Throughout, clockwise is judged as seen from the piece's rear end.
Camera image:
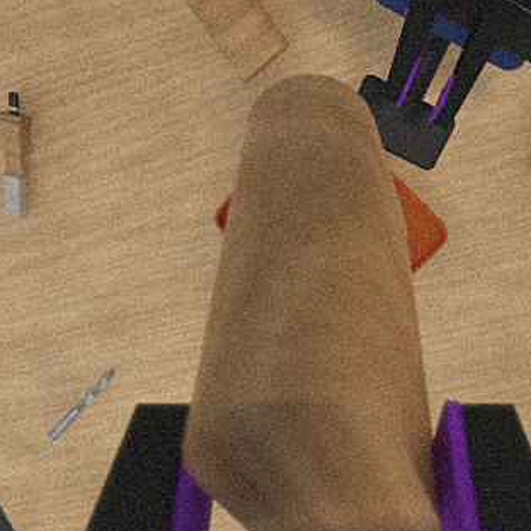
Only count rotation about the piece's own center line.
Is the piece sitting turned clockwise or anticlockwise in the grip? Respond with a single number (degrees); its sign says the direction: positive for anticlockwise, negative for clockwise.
20
